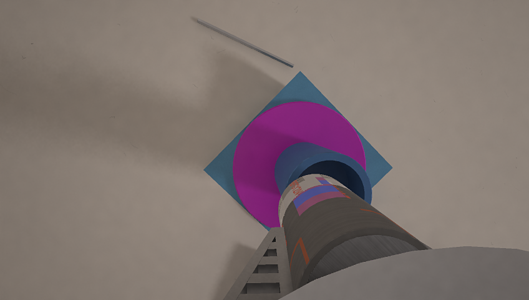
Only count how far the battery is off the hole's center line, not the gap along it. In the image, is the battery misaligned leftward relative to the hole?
Yes
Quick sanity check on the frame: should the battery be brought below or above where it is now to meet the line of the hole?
Above
